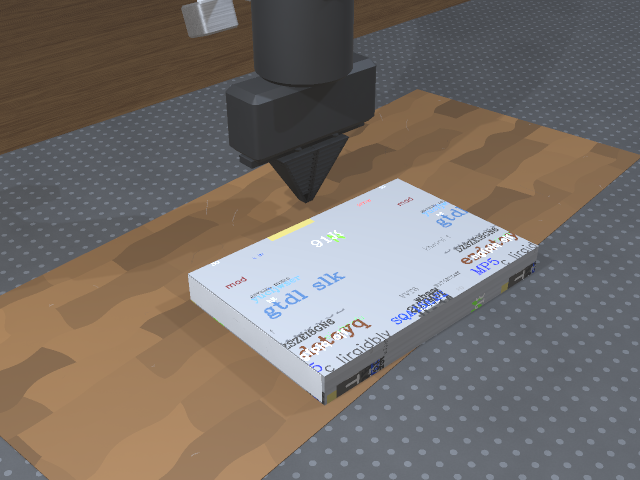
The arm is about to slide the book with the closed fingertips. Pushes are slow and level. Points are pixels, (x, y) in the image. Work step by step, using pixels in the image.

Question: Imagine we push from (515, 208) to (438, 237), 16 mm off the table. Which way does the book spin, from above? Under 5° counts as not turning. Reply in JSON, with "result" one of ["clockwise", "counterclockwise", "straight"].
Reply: Center of mass: (367, 272)
Looking along the push, its line passes 1 mm right of the center of mass.
That leaves almost no lever to turn it.
Answer: {"result": "straight"}
